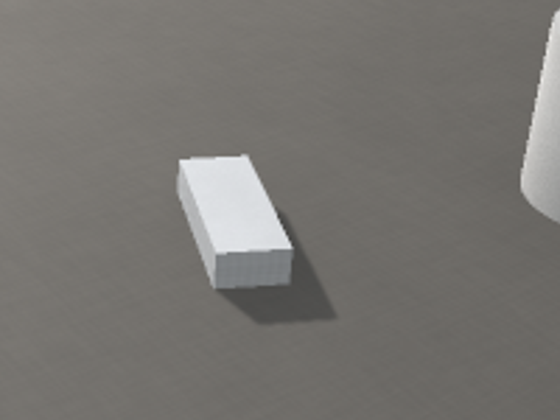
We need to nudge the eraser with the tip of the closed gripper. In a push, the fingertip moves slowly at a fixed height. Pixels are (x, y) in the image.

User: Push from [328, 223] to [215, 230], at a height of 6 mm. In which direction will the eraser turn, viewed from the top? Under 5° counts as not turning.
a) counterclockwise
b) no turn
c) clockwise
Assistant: c
